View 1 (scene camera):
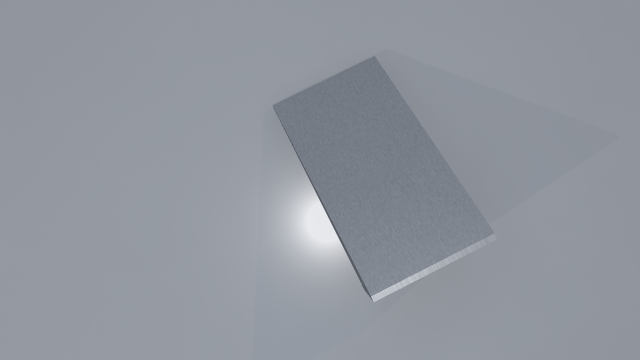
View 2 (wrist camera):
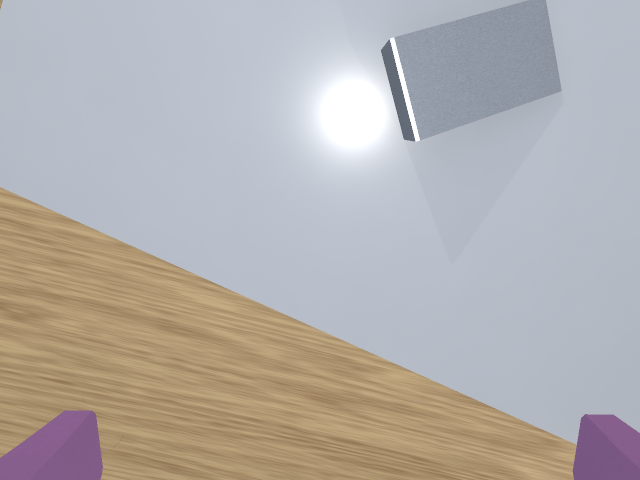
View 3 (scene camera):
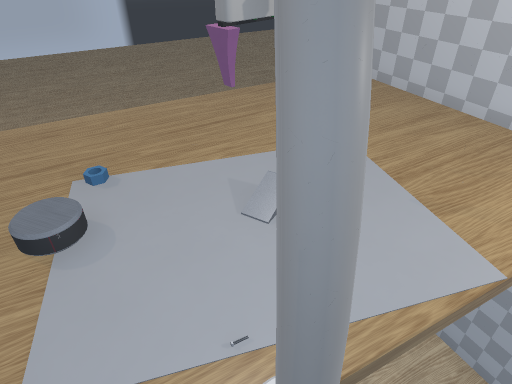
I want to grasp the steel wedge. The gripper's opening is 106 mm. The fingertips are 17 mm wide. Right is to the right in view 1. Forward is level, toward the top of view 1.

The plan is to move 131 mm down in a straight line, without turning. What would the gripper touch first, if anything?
Nothing
